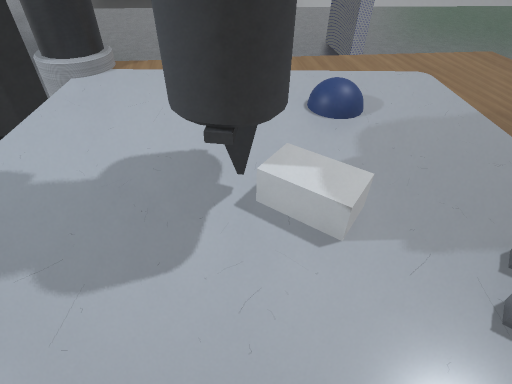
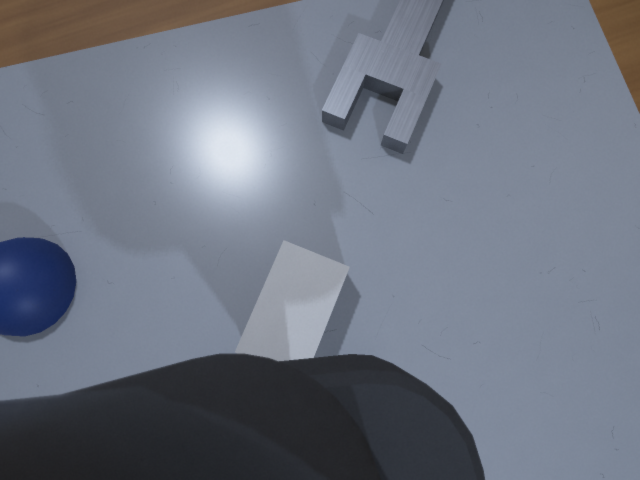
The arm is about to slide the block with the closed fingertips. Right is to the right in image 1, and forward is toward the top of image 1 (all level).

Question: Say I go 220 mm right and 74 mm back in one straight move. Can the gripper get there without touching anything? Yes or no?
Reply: No
